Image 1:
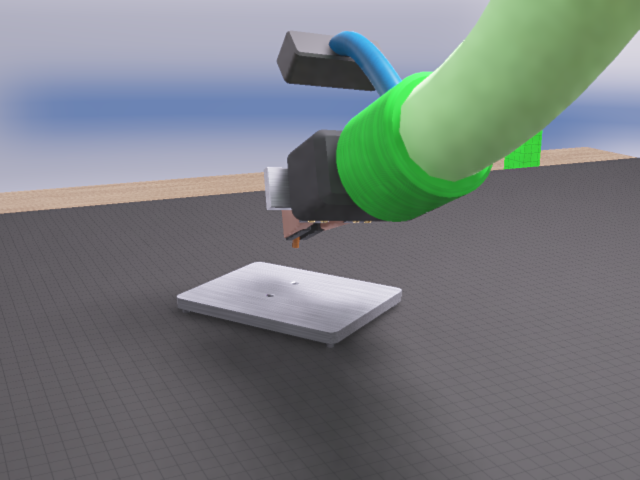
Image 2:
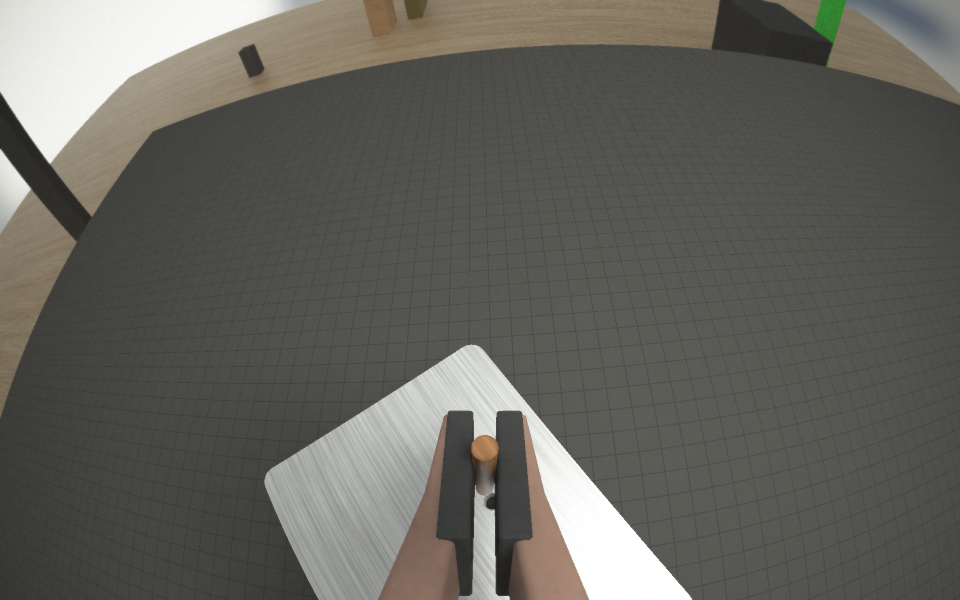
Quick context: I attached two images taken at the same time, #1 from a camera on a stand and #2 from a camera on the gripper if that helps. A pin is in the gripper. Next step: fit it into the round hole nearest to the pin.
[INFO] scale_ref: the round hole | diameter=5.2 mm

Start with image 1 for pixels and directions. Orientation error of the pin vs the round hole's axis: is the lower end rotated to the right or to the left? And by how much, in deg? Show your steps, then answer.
Lower end at (295,247)
10 mm back along its center line: (296,232)
If it were straight, that would be at (295,232)
The difference has a component of 1.4 px to the right
At about 1.52 px/mm, that's 1.4 / 1.52 = 0.9 mm
Its top leans asin(0.9 / 10) = 5° that way, so its lower end points to the left
=> 5° left

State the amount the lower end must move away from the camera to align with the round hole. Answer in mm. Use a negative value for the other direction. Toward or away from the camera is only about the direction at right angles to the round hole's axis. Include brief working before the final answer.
Lower end at (295,247), round hole at (295,283)
Gap along the axis ≈ 24.7 mm
Pushed straight in, it lands at (295,283)
Its miss has a component of 0.0 px further from the camera
Scale that way ≈ 0.47 px/mm
Offset = 0.0 / 0.47 = 0.0 mm
=> 0.0
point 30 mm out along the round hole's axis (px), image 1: (295,239)
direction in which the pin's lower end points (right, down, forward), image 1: [-0.10, 0.97, 0.22]
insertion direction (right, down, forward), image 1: [-0.01, 0.96, 0.27]
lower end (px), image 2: (484,487)
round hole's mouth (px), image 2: (492,501)
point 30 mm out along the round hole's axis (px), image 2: (481,483)
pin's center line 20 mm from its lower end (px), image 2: (484,470)
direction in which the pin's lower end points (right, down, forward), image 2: [0.01, 0.56, 0.83]
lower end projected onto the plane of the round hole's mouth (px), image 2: (492,500)
